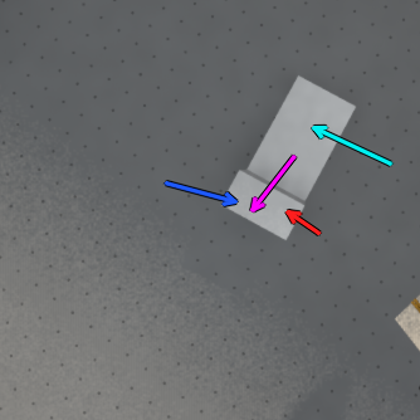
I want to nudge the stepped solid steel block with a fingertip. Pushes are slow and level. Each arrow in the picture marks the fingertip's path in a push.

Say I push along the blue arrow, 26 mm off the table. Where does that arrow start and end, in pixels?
From (166, 183) to (235, 201)

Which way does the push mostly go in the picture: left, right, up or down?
right

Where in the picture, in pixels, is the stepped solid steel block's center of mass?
(281, 175)

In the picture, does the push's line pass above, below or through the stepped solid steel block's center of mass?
Below it

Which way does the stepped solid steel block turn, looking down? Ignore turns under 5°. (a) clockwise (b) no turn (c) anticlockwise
c
